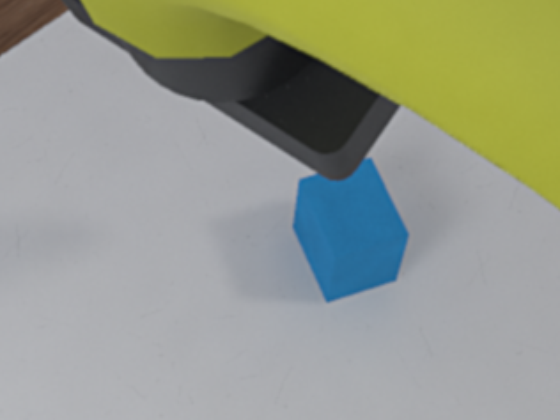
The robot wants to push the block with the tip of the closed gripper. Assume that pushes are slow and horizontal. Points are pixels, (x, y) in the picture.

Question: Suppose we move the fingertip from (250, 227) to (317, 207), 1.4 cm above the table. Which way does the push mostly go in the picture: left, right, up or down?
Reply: right

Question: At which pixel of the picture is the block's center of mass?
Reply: (348, 231)

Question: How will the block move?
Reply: It slides, and turns clockwise by about 20° (seen from above).
